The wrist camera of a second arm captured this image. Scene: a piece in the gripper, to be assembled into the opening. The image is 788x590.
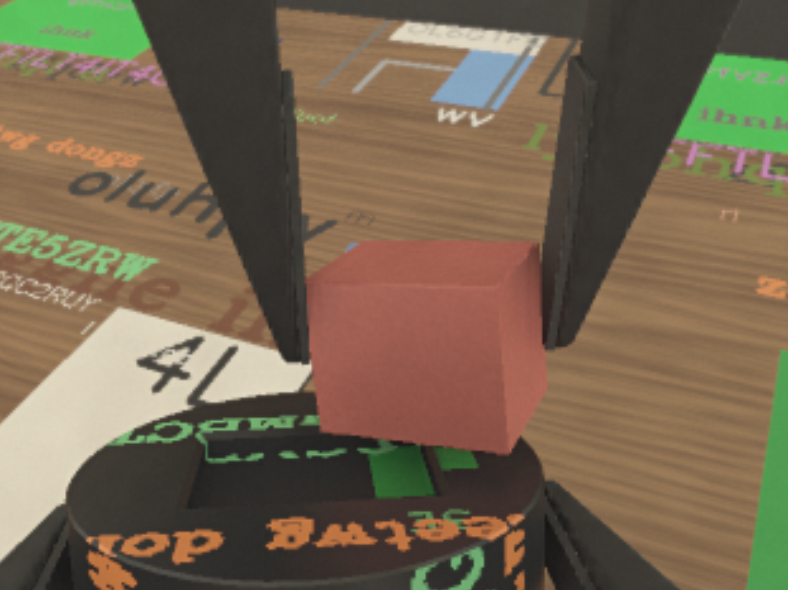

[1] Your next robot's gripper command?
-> Tilt the piece's rear end 5 degrees right and 7 degrees away from the camera, pivoting on its leading end. Turn it 29 degrees counterclockwise, as seen from its rear end. Move the piece 16 mm left and 7 mm toward the camera. Then slide it straight in.

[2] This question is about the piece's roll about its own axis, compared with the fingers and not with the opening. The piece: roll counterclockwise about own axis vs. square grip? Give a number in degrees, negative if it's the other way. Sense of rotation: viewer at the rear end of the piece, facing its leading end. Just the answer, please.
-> -29

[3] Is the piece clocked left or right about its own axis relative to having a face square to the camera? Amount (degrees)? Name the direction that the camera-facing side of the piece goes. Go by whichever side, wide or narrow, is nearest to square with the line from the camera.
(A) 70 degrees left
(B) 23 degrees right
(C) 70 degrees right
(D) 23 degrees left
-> D
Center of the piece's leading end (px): (436, 411)
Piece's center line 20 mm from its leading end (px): (421, 263)
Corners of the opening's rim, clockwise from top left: (206, 434), (418, 423), (443, 492), (183, 505)
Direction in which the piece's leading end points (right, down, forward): [0.12, 0.95, 0.29]
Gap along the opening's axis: 3 mm
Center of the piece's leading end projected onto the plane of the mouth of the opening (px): (436, 435)
